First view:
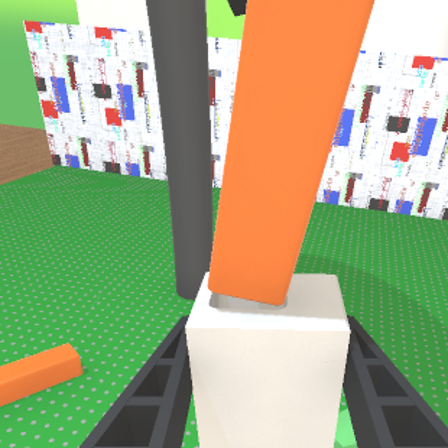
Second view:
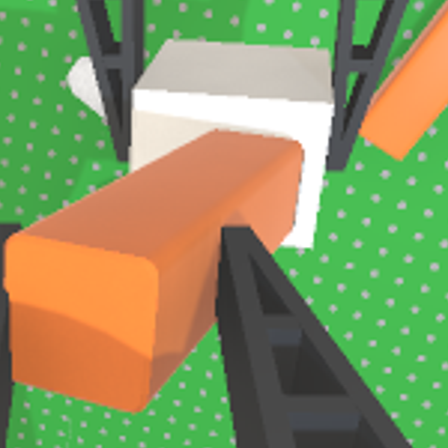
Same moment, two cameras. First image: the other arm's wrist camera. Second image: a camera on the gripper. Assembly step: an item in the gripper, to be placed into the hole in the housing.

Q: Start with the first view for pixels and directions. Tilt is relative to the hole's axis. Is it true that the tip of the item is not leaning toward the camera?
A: Yes
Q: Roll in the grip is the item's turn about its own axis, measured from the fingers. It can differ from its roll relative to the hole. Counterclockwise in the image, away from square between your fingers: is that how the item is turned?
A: No
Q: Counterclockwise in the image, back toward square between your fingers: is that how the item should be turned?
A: Yes
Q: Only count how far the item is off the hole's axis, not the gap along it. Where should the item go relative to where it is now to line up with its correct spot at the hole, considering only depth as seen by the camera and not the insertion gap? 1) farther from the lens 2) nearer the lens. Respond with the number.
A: 1
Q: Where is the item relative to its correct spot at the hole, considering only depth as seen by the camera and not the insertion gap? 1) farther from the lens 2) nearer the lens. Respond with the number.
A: 2
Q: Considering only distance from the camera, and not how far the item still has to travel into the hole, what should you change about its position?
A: Move it farther from the camera
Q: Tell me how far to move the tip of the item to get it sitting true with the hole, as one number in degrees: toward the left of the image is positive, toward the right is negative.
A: -11.2°
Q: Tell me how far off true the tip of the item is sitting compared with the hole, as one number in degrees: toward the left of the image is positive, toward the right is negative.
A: 11.2°
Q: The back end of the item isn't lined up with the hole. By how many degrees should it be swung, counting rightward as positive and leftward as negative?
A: -11.2°
